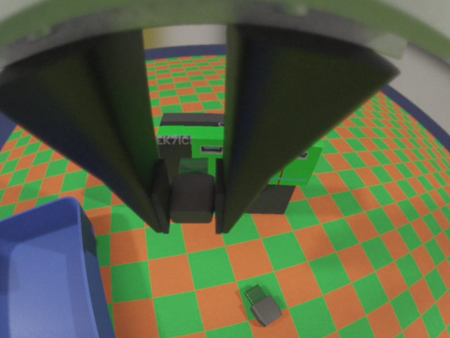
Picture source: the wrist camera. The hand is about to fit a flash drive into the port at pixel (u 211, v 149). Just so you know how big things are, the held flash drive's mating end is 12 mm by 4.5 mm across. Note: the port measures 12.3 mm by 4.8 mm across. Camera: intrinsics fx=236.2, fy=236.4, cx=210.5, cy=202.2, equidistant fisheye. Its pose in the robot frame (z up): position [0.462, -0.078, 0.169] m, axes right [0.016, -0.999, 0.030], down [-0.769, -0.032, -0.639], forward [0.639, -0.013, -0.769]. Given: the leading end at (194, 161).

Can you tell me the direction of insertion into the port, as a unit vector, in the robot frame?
[1.00, 0.00, 0.00]
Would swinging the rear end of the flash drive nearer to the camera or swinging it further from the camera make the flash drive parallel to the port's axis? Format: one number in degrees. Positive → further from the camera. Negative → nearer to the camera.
-2
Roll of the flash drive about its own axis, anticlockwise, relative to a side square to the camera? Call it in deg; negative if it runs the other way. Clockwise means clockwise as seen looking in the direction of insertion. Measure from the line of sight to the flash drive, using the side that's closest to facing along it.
6
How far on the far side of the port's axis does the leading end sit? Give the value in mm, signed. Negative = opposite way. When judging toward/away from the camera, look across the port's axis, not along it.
-18.5
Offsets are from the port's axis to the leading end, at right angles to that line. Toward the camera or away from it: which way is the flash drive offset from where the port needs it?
Toward
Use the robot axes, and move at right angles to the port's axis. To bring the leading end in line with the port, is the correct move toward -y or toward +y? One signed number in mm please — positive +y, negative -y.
-7.6
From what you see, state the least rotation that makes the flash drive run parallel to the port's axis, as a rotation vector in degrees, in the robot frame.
[0, 2, -1]
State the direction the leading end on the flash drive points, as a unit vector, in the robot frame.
[1.00, 0.02, 0.04]
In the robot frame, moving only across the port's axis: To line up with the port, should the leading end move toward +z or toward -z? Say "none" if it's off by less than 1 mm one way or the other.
-z
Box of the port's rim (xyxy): [201, 146, 222, 153]
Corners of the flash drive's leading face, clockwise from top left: (180, 157), (208, 157), (208, 164), (181, 165)
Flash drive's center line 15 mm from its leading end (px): (192, 186)
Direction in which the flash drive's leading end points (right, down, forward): [0.00, -0.79, 0.61]
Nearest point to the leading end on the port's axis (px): (210, 190)
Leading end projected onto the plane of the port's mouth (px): (198, 122)
